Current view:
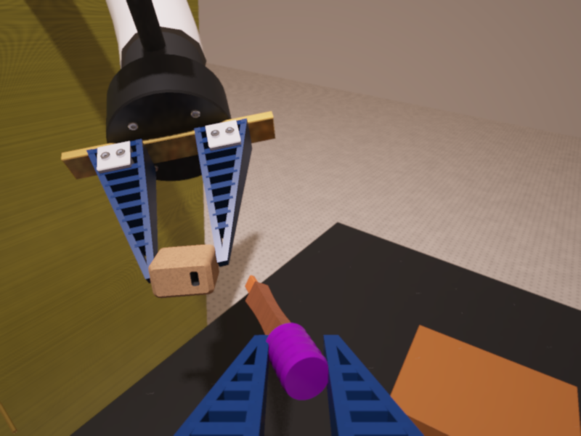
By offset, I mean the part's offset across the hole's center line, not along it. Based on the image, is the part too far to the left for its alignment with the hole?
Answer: No

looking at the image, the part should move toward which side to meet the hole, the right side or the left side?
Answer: the left side

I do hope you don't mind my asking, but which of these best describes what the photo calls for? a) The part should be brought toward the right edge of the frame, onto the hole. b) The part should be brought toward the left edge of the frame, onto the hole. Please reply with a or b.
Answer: b

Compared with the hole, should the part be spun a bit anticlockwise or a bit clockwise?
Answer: anticlockwise

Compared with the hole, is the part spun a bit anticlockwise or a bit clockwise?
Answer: clockwise

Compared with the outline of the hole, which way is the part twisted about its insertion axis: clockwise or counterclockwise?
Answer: It's twisted clockwise.

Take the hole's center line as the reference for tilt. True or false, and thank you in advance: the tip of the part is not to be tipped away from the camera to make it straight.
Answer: True

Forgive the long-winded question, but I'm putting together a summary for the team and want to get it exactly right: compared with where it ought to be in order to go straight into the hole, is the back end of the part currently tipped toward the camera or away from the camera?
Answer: Toward

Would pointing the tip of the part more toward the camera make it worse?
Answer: No

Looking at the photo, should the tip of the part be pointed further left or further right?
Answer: It should be pointed further right.

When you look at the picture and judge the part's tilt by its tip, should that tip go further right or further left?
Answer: The tip should go further right.

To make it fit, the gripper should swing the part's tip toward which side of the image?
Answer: Right

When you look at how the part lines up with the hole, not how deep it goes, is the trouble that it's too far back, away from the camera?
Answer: No

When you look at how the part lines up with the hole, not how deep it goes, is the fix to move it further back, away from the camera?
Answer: Yes

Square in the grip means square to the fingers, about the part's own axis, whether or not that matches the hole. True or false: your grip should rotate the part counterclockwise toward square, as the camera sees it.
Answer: True

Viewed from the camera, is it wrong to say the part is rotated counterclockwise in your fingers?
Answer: Yes
